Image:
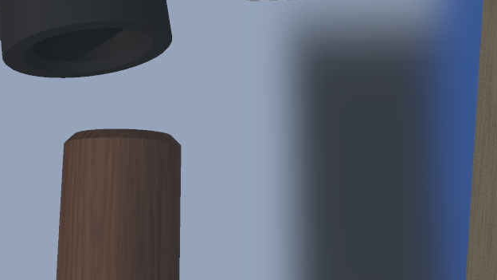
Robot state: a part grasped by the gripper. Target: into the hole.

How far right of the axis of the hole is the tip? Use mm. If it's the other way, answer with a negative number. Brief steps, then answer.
Tip at (123, 135), hole at (89, 52)
Gap along the axis ≈ 20.5 mm
Pushed straight in, it lands at (111, 45)
Its miss has a component of 22.4 px right
Scale that way ≈ 4.54 px/mm
Offset = 22.4 / 4.54 = 4.9 mm
Answer: 4.9

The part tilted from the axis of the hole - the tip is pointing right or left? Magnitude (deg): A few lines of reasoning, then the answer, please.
Tip at (123, 135)
20 mm back along its center line: (119, 233)
If it were straight, that would be at (136, 232)
The difference has a component of 16.3 px left
At about 4.95 px/mm, that's 16.3 / 4.95 = 3.3 mm
Its back end leans asin(3.3 / 20) = 9° that way, so its tip points right
Answer: 9 degrees right

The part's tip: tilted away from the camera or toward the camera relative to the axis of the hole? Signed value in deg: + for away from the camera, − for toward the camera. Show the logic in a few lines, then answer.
If it were straight, the part would be seen about 78° from end-on
It's seen about 82° from end-on
Its back end leans 82 - 78 = 4° away from the camera, so its tip points toward the camera
Answer: -4

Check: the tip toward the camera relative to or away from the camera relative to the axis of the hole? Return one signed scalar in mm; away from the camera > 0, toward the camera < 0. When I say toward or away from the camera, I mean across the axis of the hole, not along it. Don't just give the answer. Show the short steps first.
Tip at (123, 135), hole at (89, 52)
Gap along the axis ≈ 20.5 mm
Pushed straight in, it lands at (111, 45)
Its miss has a component of 4.3 px toward the camera
Scale that way ≈ 1.47 px/mm
Offset = 4.3 / 1.47 = 2.9 mm
Answer: -2.9
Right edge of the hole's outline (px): (144, 45)
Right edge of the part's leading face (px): (171, 136)
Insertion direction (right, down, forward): [-0.16, -0.94, 0.30]
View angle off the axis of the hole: 71 degrees
